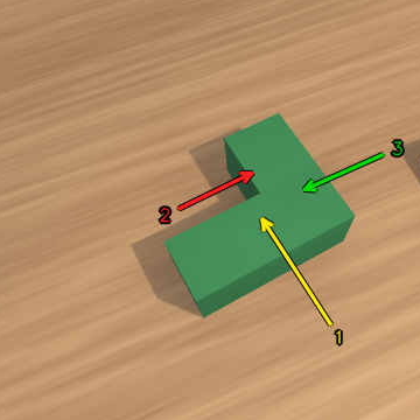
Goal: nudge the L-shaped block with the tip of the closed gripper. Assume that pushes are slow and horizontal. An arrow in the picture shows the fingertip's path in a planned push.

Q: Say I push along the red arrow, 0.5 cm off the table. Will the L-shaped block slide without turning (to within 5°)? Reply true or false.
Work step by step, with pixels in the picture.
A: The push goes from [179, 208] to [251, 173].
In the picture, it goes mostly right.
The center of mass is at [263, 217]. Projected to the push's height, it's at [262, 225].
The push's line passes above the center of mass.
Pushing right, above the center of mass, turns it clockwise.
Answer: false
